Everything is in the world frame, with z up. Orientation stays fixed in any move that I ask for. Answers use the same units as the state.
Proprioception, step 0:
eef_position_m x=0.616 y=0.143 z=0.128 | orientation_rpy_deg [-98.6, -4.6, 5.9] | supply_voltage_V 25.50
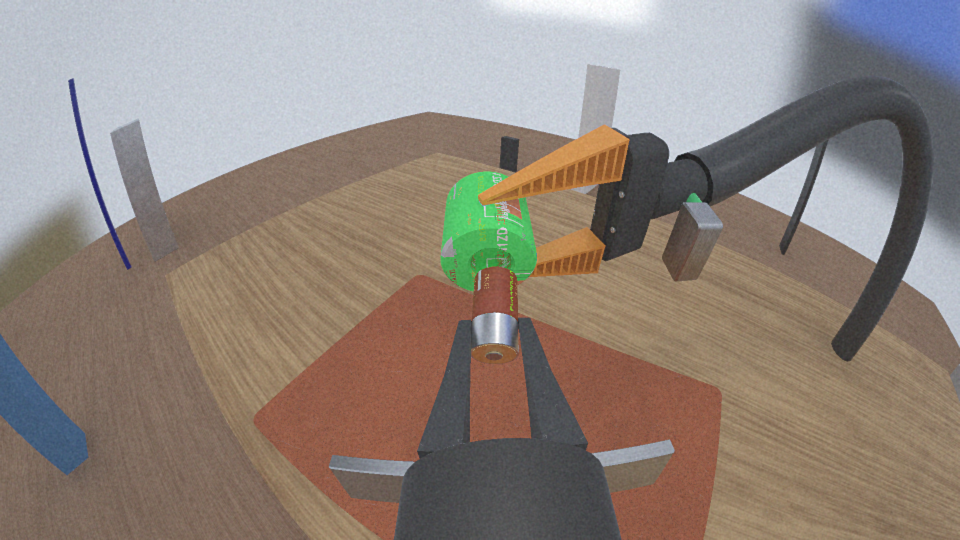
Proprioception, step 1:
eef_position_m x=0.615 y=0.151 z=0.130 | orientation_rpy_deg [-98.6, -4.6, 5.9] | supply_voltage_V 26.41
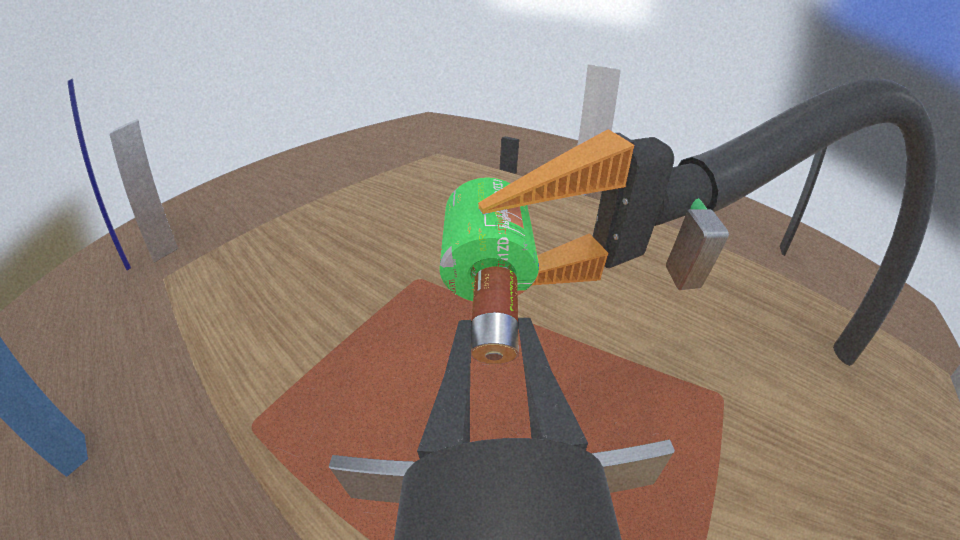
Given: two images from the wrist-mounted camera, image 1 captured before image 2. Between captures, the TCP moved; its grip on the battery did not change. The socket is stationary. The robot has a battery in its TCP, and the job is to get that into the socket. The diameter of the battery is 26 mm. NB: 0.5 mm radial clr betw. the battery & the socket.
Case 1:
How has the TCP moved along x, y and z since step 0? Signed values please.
x=-0.001 y=0.008 z=0.002
